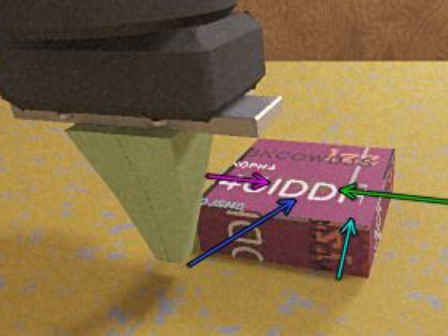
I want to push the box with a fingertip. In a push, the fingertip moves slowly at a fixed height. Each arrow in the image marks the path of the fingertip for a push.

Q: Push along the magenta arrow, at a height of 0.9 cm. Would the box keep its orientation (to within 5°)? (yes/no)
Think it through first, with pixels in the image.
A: The push goes from [207, 176] to [267, 182].
In the image, it goes mostly right.
The center of mass is at [304, 196]. Projected to the push's height, it's at [304, 202].
The push's line passes above the center of mass.
Pushing right, above the center of mass, turns it clockwise.
Answer: no
